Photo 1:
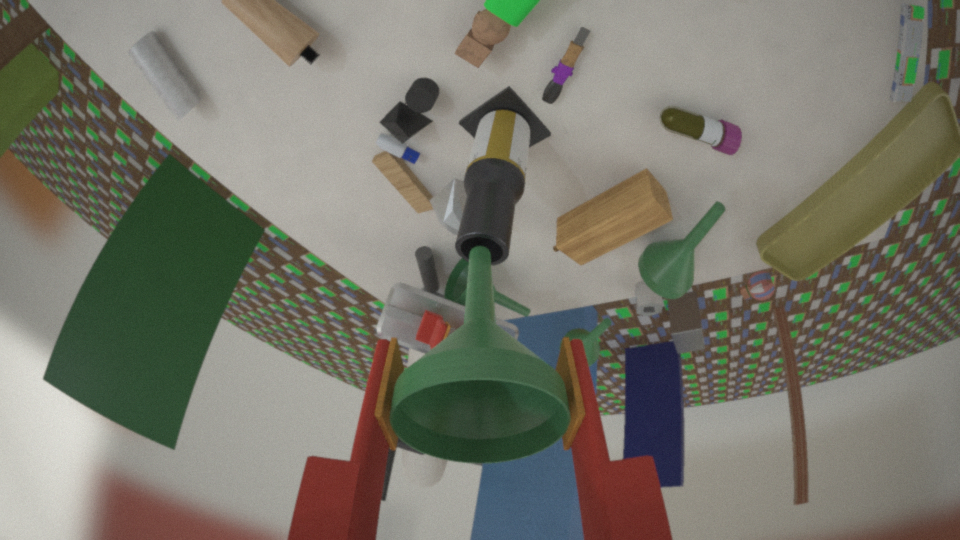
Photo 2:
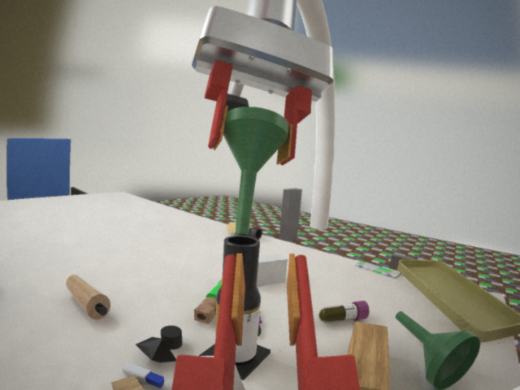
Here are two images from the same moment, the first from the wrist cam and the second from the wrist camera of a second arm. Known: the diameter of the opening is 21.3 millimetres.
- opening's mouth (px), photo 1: (481, 250)
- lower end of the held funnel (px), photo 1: (480, 254)
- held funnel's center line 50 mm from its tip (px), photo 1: (480, 331)
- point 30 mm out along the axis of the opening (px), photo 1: (471, 304)
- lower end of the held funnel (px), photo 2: (241, 234)
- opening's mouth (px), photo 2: (242, 240)
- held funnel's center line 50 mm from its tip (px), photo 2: (249, 170)
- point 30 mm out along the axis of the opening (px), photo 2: (244, 200)
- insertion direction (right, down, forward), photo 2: [-0.08, 0.99, 0.15]
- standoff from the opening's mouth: 4 mm
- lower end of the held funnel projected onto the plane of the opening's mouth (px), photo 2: (241, 239)
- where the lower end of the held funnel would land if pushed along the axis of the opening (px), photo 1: (481, 247)
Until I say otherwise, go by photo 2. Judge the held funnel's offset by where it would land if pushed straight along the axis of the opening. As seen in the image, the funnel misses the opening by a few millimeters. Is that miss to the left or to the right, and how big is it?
To the left, 1 mm
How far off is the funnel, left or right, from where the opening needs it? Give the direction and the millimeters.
1 mm left
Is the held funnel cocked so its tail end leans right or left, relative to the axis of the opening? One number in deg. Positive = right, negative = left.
3
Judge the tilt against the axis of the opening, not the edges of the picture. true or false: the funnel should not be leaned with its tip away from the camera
false
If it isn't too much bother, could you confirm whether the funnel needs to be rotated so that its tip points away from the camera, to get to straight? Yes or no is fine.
Yes
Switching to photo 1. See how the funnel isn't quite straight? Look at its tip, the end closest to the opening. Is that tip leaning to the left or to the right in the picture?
Left
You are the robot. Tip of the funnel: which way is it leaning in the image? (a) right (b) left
b
